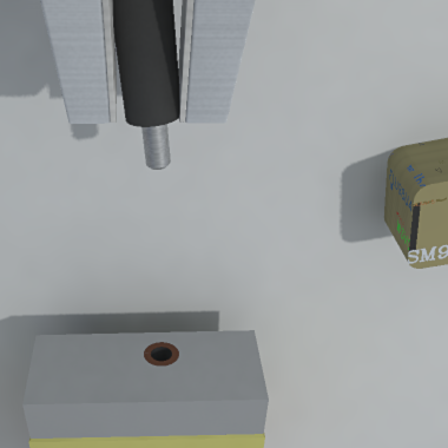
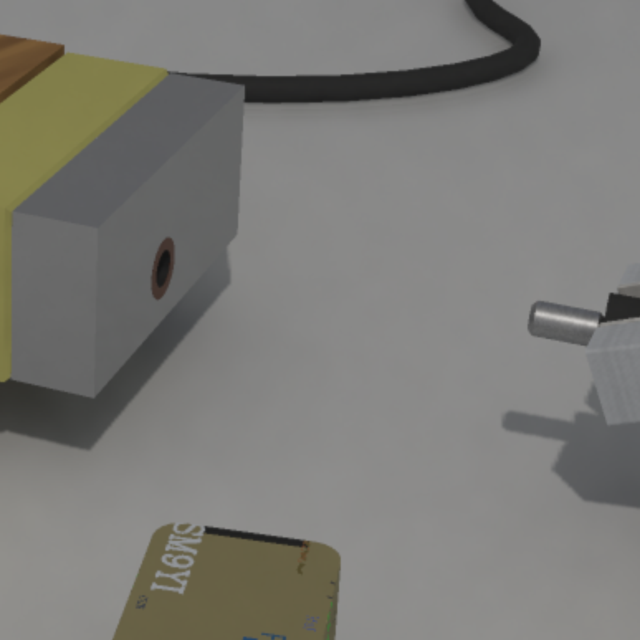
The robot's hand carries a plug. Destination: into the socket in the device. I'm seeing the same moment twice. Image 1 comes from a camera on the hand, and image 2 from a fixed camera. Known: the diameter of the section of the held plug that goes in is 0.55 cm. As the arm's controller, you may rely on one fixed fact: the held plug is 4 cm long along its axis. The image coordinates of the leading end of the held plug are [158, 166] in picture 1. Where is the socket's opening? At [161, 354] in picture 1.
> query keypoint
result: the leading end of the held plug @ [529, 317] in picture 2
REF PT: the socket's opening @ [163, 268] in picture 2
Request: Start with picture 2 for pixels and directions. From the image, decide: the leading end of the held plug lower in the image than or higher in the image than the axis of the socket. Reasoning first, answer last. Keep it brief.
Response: Tip at [529, 317], socket at [163, 268]
Gap along the axis ≈ 59.7 mm
Pushed straight in, it lands at [164, 245]
Its miss has a component of 23.1 px up in the image
Scale that way ≈ 6.18 px/mm
Offset = 23.1 / 6.18 = 3.7 mm
Answer: Higher
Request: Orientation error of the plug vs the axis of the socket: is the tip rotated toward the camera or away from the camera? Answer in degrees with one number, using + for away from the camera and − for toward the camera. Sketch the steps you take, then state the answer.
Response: Tip at [529, 317]
10 mm back along its center line: [596, 329]
If it were straight, that would be at [595, 329]
The difference has a component of 0.7 px away from the camera
At about 0.8 px/mm, that's 0.7 / 0.8 = 0.9 mm
Its rear end leans asin(0.9 / 10) = 5° that way, so its tip points toward the camera
Answer: -5
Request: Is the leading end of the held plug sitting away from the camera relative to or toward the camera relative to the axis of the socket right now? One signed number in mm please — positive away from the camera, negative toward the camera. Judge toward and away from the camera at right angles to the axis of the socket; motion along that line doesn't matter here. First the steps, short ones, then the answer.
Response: Picture 2: tip at [529, 317], socket at [163, 268]
Picture 1: tip at [158, 166], socket at [161, 354]
Let g be the gap along the axis, d the offset away from picture 2's camera, and s the offset downward in picture 2
s ≈ -3.7 mm
In picture 2 it looks 56.1 mm out along the axis: 0.95 g + 0.31 d = 56.1
In picture 1 it looks -0.1 mm across the axis (right is positive): -0.9 d + 0.44 s = -0.1
Solving: g = 59.6 mm, d = -1.7 mm
Answer: -1.7
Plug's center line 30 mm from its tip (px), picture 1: [143, 16]
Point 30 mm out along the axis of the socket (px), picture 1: [160, 267]
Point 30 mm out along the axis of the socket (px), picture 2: [340, 304]
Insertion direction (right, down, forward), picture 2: [-0.93, -0.17, 0.34]
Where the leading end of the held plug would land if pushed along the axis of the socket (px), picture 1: [161, 363]
